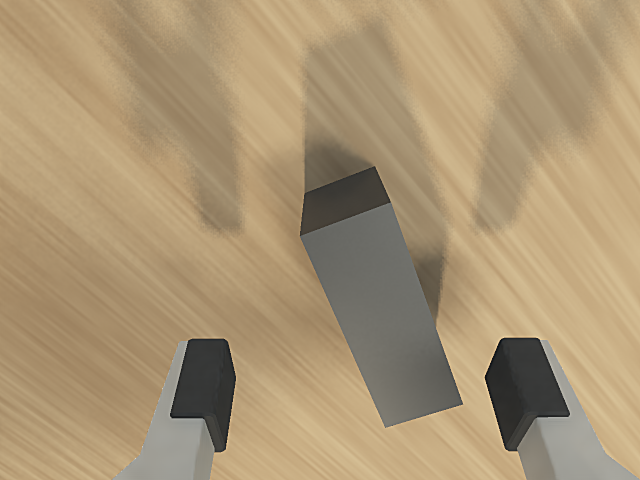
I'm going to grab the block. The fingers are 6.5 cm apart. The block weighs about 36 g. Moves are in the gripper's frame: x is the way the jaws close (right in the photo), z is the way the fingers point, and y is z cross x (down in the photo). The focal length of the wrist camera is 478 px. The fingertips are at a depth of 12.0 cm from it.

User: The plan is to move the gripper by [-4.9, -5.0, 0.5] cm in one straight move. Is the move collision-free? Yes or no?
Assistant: No

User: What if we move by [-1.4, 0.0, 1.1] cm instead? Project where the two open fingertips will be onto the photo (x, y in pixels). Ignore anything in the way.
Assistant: [185, 325] and [427, 324]
